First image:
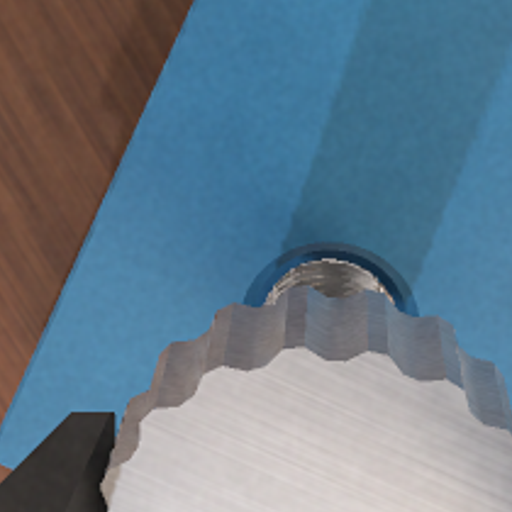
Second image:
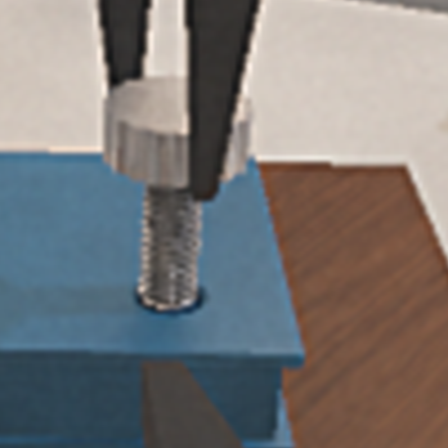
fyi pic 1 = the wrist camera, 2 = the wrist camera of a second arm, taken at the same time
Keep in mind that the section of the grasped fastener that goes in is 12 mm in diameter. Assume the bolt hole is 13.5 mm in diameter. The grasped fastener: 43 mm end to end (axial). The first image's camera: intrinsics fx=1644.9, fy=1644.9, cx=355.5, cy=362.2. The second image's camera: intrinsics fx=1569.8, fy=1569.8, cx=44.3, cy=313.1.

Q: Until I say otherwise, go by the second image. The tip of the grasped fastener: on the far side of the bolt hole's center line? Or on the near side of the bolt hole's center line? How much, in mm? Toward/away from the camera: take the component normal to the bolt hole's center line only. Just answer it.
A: 0.4 mm to the near side
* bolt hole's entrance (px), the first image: (329,328)
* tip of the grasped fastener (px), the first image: (328,320)
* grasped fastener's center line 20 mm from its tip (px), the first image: (326,414)
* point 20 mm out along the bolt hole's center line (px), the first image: (325,423)
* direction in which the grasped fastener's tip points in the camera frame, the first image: [-0.01, -0.37, 0.93]
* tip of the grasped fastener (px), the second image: (167,295)
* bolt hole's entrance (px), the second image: (170,295)
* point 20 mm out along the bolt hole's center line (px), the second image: (175,209)
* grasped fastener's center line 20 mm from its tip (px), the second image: (172,209)
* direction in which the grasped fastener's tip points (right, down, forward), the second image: [-0.01, 0.86, 0.51]
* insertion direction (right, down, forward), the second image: [-0.02, 0.86, 0.52]
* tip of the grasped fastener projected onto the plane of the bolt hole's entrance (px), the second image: (167,296)
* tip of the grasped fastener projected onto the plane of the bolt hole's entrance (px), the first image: (328,320)
